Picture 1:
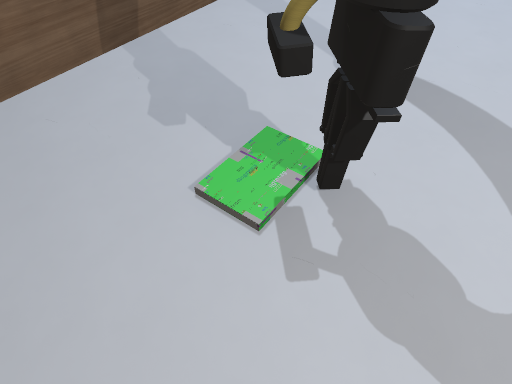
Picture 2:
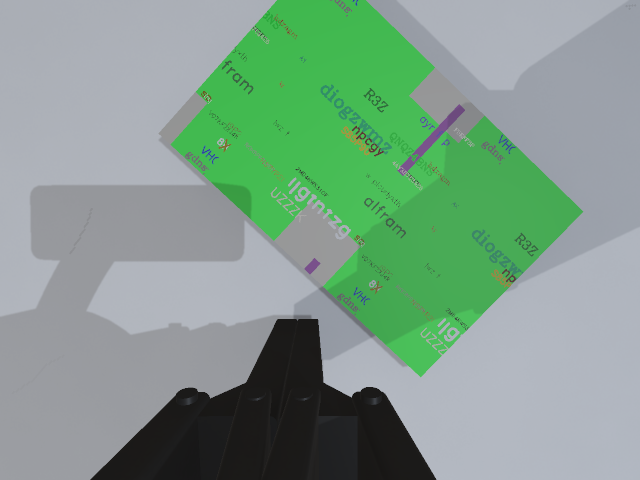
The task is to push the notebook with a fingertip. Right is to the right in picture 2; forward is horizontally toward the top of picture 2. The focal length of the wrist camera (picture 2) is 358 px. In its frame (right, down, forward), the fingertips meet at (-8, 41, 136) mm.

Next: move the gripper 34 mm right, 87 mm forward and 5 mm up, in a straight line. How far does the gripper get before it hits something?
About 12 mm
